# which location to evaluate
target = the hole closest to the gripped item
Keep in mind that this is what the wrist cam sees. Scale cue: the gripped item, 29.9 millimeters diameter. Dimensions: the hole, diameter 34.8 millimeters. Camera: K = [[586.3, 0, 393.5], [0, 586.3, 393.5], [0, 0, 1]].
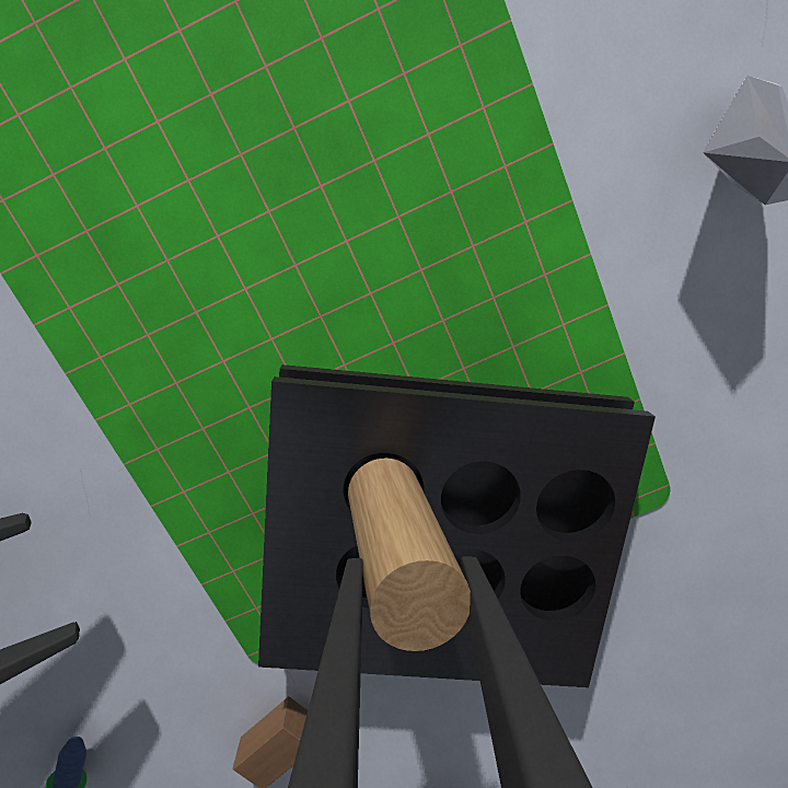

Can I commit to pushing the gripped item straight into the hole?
No. Swing the gripped item's tail end 7 degrees to the left, pivoting on its tip. Move the gripped item 2.1 mm further from the camera. Then slide it straight in.

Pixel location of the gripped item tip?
[383, 491]

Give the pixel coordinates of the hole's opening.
[383, 490]

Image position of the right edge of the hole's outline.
[424, 489]

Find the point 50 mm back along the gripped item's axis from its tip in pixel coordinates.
[403, 552]

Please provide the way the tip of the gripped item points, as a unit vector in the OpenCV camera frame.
[-0.15, -0.26, 0.95]

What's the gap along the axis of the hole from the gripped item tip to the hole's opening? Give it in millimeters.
5.3 mm

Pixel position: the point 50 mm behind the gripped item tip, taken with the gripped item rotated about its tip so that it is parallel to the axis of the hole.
[385, 558]

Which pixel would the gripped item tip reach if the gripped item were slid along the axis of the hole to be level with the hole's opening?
[383, 485]
